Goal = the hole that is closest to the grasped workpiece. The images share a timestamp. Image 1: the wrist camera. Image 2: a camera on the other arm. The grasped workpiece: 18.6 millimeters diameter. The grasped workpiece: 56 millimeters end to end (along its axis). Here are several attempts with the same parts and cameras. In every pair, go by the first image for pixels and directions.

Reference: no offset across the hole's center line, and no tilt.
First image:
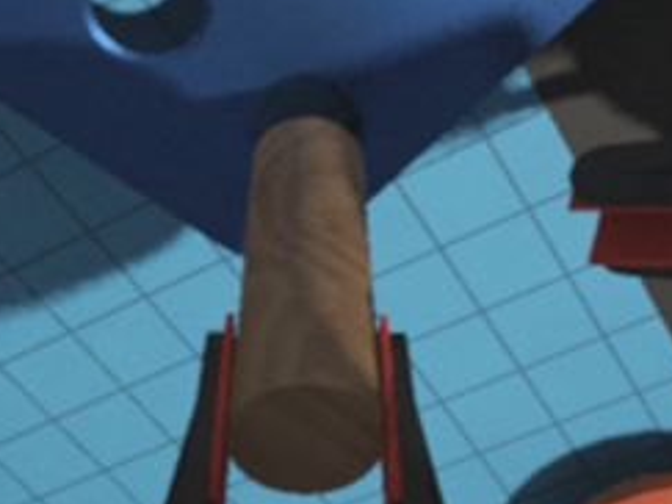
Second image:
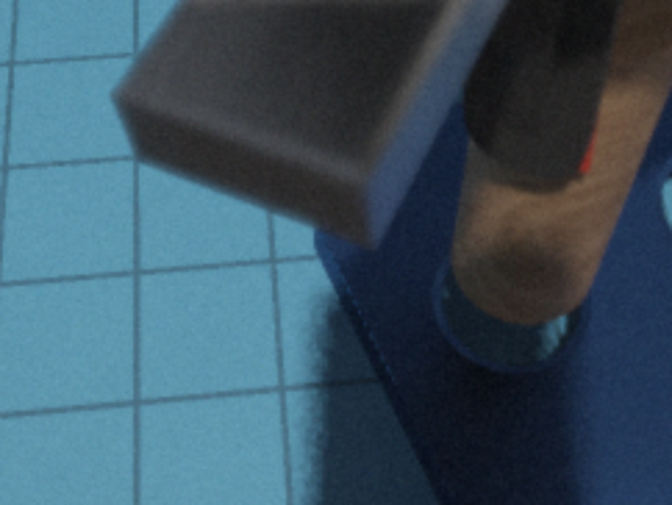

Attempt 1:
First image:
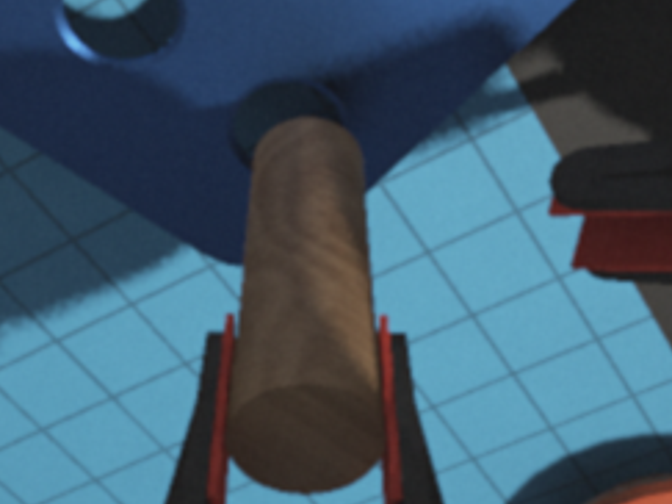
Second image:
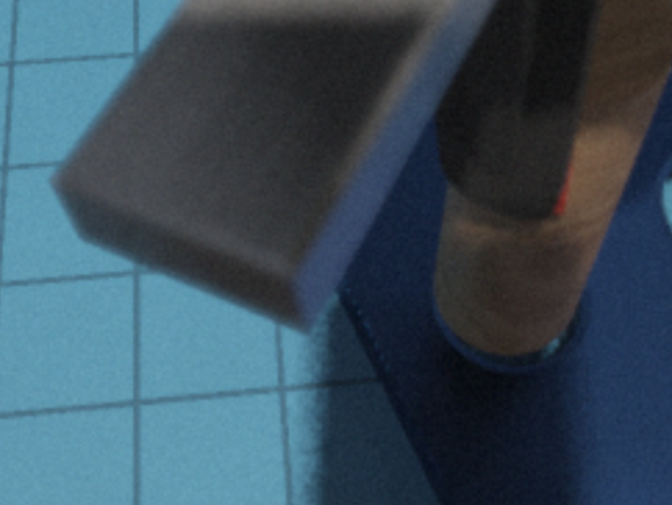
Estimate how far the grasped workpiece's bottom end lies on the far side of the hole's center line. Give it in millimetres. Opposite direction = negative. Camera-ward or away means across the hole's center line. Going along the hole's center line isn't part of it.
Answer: 0.6
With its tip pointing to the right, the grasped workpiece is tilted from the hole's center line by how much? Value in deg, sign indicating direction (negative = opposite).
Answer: 0
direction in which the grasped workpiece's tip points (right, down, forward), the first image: [0.00, -0.46, 0.89]

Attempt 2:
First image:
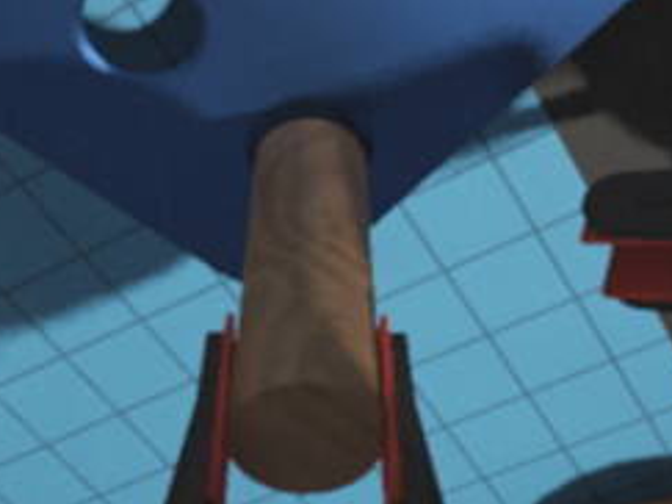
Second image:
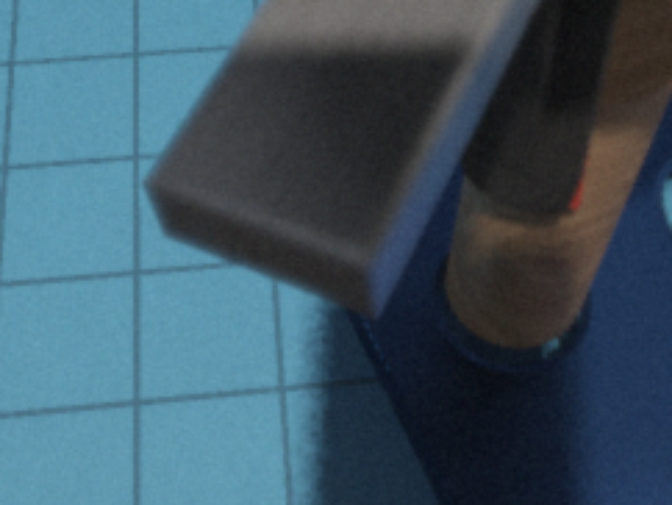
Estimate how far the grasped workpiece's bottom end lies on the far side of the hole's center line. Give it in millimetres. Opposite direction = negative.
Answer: 0.1
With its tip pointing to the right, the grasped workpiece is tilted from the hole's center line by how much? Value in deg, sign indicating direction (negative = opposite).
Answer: 0
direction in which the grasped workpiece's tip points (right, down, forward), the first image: [0.01, -0.45, 0.89]

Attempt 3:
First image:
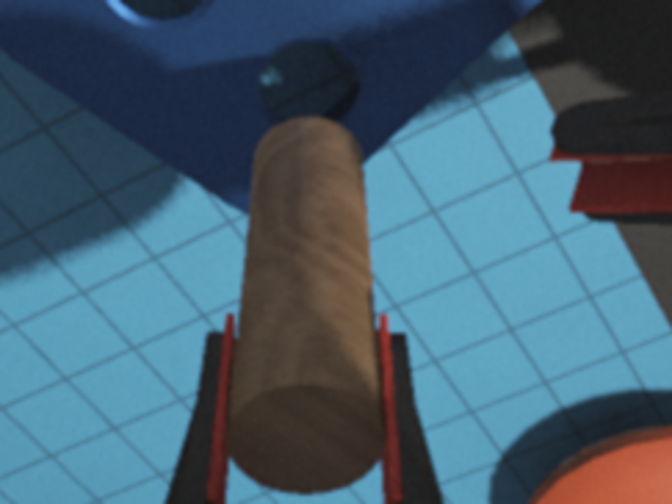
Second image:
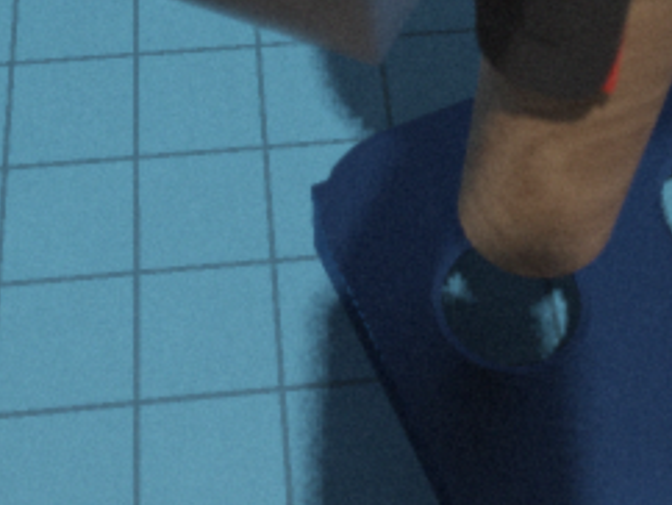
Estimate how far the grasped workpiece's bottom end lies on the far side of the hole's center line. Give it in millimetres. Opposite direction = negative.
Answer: 0.1
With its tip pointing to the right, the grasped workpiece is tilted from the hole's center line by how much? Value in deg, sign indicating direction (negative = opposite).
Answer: 0
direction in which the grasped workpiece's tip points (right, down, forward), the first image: [0.00, -0.46, 0.89]

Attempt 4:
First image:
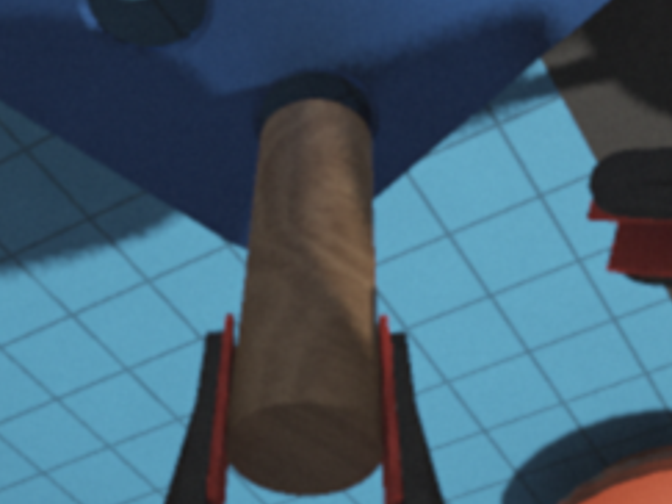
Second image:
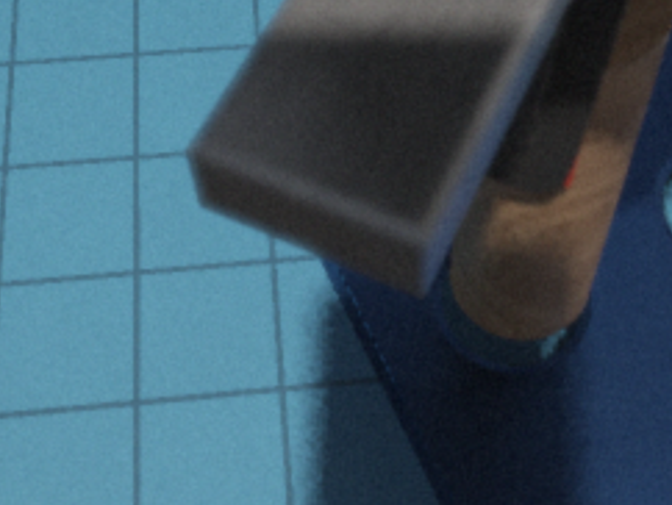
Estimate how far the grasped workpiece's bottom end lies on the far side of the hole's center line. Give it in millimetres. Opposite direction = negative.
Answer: -0.2
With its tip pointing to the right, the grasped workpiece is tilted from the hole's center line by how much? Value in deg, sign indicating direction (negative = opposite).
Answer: 2
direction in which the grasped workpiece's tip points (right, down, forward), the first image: [0.03, -0.55, 0.84]
